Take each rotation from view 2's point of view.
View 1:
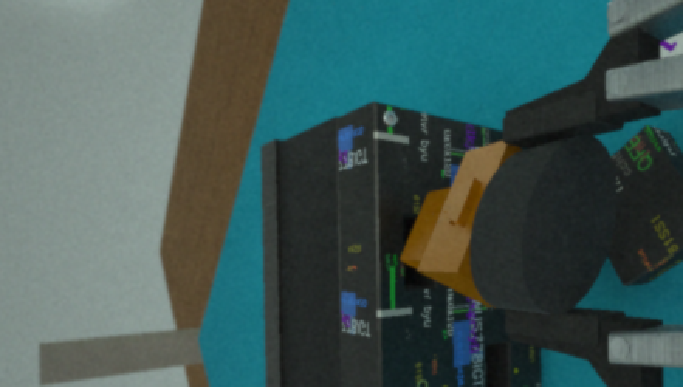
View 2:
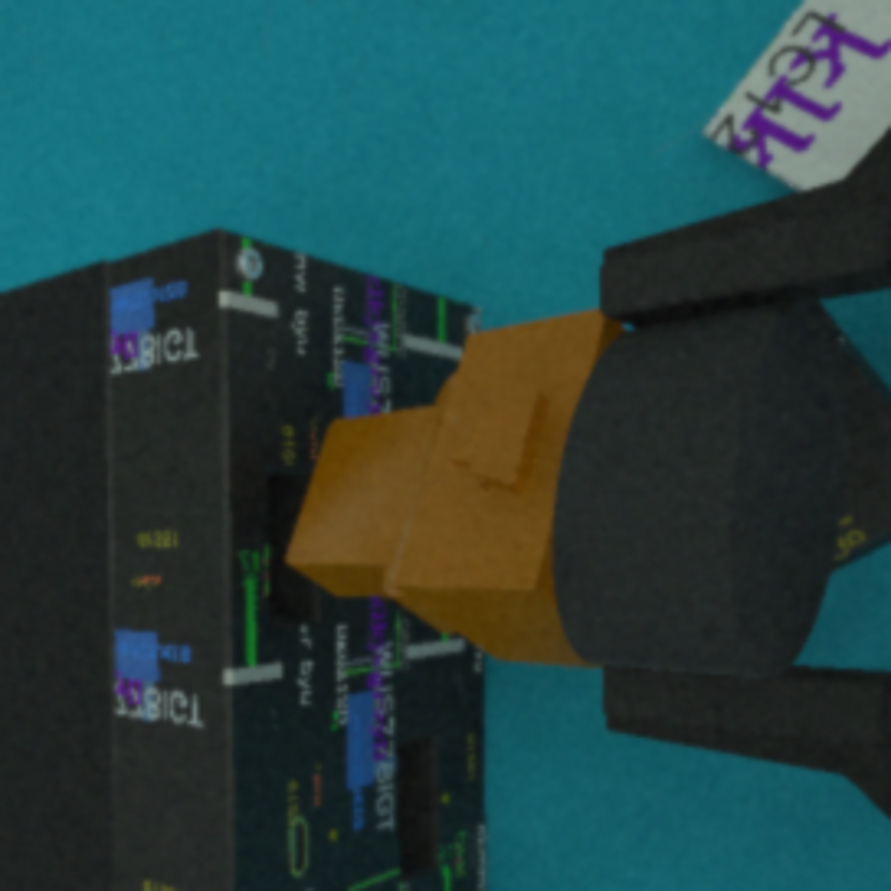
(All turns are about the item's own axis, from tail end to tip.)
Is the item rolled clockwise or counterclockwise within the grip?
Clockwise
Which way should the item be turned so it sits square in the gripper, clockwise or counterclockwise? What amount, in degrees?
26.0 degrees counterclockwise
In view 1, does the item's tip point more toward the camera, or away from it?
Away
